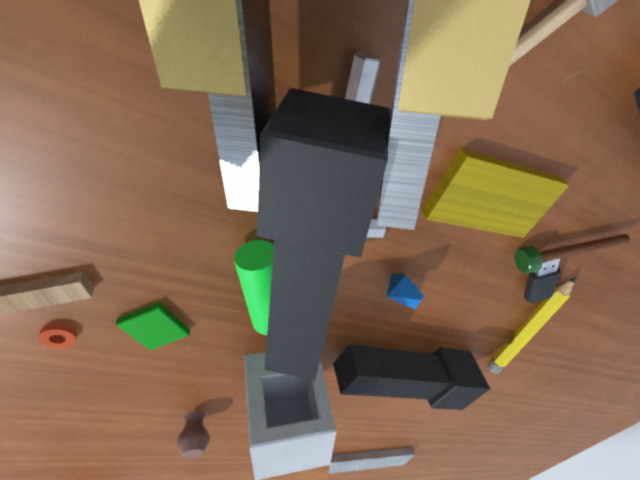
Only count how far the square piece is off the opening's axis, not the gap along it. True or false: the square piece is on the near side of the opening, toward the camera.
False
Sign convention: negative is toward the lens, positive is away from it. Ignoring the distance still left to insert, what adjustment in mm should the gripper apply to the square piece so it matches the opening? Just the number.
-2.8
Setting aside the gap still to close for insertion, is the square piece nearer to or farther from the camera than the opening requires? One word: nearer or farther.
farther
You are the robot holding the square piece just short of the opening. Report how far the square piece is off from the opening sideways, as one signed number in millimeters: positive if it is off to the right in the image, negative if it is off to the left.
+2.2 mm
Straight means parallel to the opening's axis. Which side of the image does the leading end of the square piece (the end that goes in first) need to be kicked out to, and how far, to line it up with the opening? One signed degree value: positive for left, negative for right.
-5°
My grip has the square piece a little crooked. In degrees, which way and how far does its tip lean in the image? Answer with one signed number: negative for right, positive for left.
5°
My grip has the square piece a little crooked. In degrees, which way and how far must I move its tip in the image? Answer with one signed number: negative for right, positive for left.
-5°
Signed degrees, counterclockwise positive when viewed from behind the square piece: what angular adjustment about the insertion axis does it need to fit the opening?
+20
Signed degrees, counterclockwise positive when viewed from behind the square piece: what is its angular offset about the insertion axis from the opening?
-20
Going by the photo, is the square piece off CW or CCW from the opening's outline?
It's off 20° CW.
